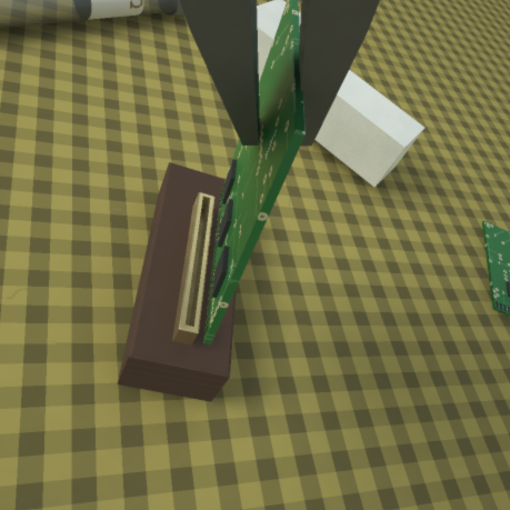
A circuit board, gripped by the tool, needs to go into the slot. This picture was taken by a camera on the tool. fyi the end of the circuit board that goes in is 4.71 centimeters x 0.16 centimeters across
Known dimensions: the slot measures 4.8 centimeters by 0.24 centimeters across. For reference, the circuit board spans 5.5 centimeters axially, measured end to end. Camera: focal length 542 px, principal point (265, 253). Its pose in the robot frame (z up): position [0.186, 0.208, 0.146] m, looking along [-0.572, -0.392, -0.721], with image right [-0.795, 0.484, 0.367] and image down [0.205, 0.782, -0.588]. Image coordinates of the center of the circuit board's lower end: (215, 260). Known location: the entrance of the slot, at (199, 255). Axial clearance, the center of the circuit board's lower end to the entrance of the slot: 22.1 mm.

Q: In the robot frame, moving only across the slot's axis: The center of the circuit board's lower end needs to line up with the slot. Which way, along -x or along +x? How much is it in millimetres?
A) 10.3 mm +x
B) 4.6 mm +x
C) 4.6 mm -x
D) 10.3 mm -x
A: D
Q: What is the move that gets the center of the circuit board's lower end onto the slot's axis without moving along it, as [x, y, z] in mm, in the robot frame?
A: [-10.3, -15.5, 0.0]
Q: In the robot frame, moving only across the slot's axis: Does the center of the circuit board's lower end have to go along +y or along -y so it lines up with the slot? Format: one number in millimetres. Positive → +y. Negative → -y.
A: -15.5
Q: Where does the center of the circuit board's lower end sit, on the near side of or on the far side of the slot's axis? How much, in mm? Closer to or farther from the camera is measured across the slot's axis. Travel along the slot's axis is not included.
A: 18.0 mm to the near side
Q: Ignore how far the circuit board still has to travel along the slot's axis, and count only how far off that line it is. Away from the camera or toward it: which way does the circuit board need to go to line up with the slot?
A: away
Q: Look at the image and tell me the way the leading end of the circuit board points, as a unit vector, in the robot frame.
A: [-0.02, 0.08, -1.00]
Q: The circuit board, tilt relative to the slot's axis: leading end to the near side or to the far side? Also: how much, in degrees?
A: 2° to the near side
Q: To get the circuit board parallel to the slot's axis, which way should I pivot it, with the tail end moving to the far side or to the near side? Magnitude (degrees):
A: 2° to the near side
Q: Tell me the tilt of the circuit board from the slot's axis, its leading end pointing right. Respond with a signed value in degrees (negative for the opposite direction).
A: 4
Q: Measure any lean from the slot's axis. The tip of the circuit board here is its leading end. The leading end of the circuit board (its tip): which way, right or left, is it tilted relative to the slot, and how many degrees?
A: Right, 4°
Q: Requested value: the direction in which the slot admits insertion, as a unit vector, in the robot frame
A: [0.00, 0.00, -1.00]
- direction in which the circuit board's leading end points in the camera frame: [-0.31, 0.64, 0.70]
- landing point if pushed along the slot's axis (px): (191, 308)
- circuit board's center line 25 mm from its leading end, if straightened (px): (252, 189)
